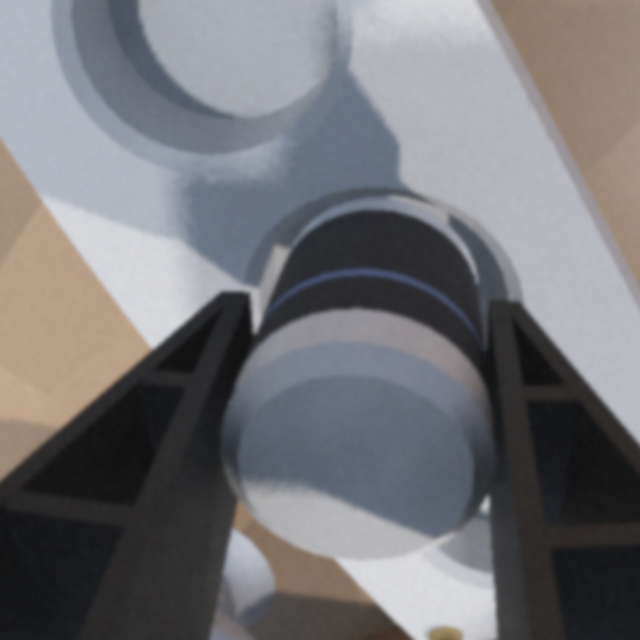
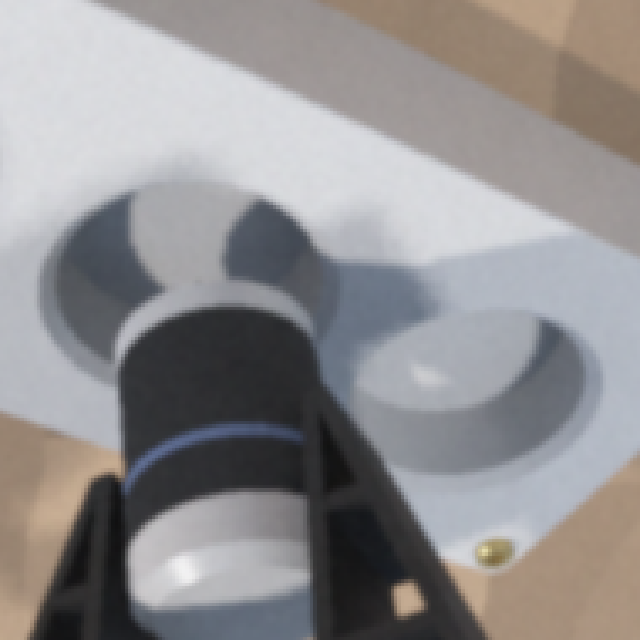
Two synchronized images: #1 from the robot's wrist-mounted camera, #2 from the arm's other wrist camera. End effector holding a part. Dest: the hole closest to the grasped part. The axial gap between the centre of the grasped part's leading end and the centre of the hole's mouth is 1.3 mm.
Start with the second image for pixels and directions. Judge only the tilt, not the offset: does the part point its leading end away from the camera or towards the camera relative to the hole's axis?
Towards
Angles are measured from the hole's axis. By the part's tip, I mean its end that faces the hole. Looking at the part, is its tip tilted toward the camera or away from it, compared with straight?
toward
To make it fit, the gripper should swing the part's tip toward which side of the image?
Right
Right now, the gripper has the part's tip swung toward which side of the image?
Left
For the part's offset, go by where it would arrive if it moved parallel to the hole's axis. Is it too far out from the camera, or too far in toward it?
Too far out from the camera, 5 mm.
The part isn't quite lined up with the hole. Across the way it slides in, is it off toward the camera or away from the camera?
away
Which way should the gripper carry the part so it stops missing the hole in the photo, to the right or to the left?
It should carry it to the left.
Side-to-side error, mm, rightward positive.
3 mm
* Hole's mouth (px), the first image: (382, 316)
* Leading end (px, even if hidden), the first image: (380, 284)
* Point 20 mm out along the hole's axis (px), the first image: (372, 415)
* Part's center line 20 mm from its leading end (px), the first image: (369, 364)
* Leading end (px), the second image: (213, 334)
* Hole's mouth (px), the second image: (189, 299)
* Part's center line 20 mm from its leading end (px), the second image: (229, 468)
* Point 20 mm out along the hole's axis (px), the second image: (194, 422)
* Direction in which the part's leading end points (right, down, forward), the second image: [-0.05, -0.70, 0.71]
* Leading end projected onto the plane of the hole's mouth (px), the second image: (213, 327)
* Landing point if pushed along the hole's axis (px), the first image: (381, 279)
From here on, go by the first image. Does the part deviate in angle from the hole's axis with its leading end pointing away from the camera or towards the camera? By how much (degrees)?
6° away
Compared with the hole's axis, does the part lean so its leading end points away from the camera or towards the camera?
Away
